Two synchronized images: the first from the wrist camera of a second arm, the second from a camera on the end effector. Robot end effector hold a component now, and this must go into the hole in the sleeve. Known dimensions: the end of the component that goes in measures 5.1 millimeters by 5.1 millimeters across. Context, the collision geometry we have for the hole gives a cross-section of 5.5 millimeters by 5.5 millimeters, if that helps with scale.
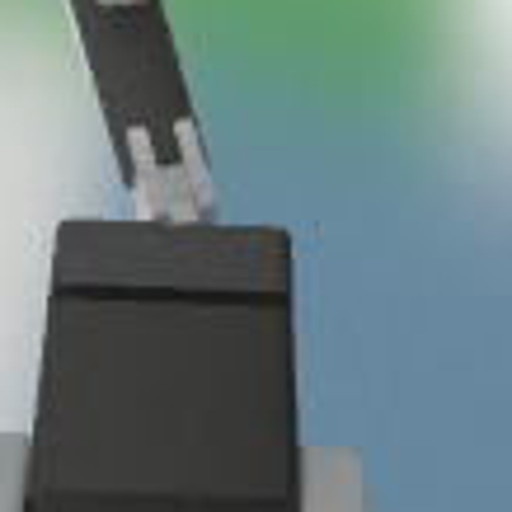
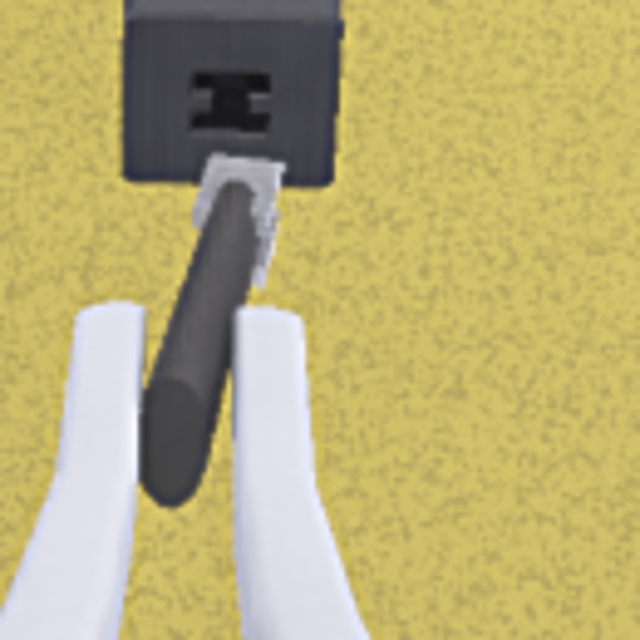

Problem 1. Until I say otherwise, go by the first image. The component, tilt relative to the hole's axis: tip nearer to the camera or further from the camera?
further
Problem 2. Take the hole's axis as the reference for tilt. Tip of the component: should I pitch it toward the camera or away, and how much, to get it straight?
Toward, 9°
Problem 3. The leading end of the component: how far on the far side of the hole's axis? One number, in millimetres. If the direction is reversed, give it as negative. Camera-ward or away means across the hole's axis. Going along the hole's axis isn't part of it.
1.1
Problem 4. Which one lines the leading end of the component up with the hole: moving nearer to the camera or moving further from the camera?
nearer
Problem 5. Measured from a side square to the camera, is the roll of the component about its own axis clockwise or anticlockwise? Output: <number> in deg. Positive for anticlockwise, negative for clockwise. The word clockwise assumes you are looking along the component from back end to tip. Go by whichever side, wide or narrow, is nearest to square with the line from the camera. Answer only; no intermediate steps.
13
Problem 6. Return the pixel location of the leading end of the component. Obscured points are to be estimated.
(183, 231)
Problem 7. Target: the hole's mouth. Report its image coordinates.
(170, 305)
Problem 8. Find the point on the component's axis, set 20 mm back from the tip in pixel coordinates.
(126, 37)
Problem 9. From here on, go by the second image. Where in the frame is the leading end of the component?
(245, 190)
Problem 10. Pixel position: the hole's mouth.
(230, 104)
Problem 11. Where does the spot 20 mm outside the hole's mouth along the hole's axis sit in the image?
(229, 304)
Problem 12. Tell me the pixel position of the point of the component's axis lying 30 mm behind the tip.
(174, 430)
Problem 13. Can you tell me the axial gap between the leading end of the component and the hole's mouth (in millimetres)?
8.5 mm
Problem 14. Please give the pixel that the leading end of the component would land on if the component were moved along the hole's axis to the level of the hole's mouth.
(244, 112)
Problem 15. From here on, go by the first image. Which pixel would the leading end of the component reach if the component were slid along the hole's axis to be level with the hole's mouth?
(180, 317)
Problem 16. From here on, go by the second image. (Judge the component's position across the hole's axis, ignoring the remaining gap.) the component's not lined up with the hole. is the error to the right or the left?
to the right
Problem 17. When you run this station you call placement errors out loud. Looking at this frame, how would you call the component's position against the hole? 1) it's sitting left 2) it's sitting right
2
